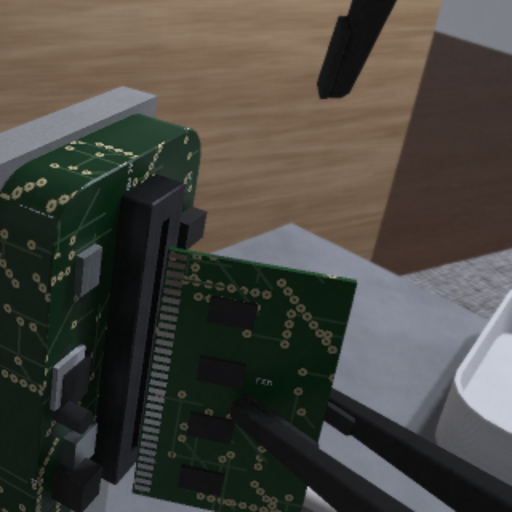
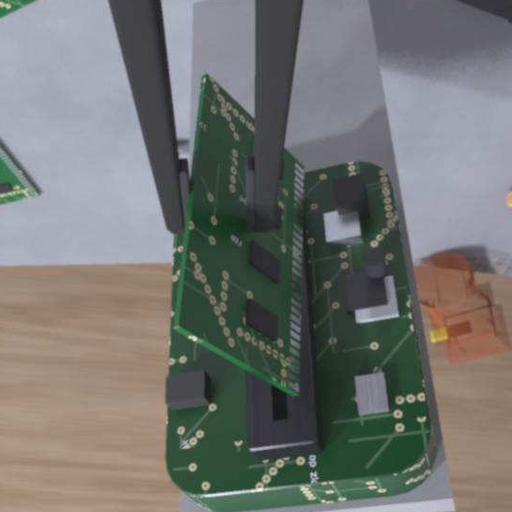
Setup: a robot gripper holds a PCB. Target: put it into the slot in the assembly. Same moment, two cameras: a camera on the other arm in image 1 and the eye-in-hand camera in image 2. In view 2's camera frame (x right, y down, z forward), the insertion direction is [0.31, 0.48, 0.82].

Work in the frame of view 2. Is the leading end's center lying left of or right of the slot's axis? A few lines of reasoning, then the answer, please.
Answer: Leading end at [299, 272], slot at [274, 297]
Gap along the axis ≈ 4.6 mm
Pushed straight in, it lands at [304, 283]
Its miss has a component of 32.9 px right
Scale that way ≈ 4.23 px/mm
Offset = 32.9 / 4.23 = 7.8 mm
Final answer: right
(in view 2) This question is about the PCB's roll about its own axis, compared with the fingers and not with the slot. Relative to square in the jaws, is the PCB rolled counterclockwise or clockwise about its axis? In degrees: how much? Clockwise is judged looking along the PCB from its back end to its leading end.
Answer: 5 deg clockwise
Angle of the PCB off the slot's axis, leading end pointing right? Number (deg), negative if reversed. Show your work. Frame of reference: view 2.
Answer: Leading end at [299, 272]
30 mm back along its center line: [216, 207]
If it were straight, that would be at [263, 189]
The difference has a component of 51.0 px left
At about 5.02 px/mm, that's 51.0 / 5.02 = 10.2 mm
Its back end leans asin(10.2 / 30) = 20° that way, so its leading end points right
Final answer: 20
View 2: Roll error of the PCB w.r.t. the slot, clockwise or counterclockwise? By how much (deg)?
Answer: 5 deg clockwise
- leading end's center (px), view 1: [149, 377]
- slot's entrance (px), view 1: [148, 343]
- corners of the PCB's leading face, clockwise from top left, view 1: [168, 251], [133, 485], [132, 489], [167, 254]
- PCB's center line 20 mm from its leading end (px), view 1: [241, 395]
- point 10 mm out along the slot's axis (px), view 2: [262, 274]
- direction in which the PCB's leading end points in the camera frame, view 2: [0.63, 0.38, 0.68]
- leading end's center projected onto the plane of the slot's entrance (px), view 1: [130, 368]
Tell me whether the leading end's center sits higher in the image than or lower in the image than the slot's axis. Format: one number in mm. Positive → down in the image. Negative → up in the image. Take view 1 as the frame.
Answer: 6.6
